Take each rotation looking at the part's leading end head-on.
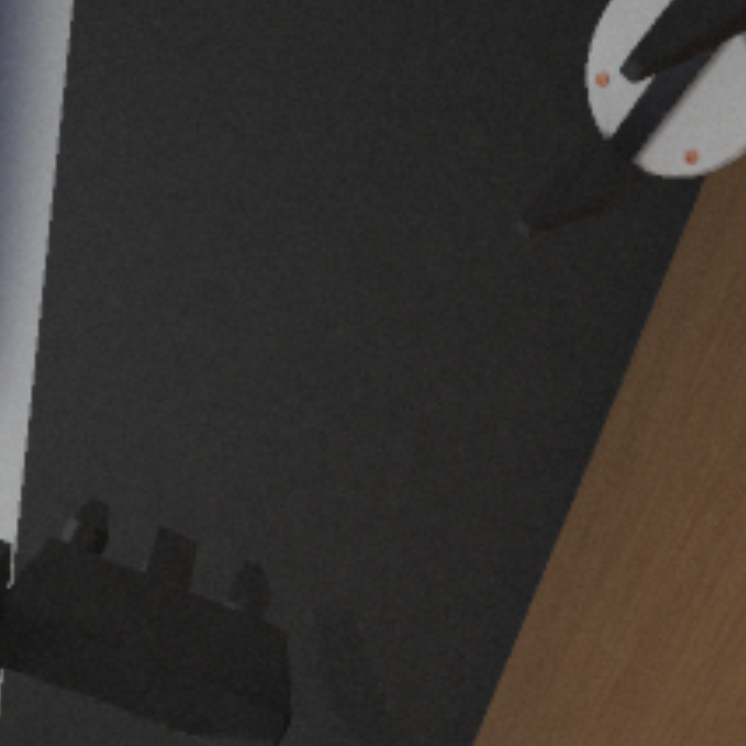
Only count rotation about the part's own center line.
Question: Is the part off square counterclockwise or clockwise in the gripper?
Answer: Counterclockwise
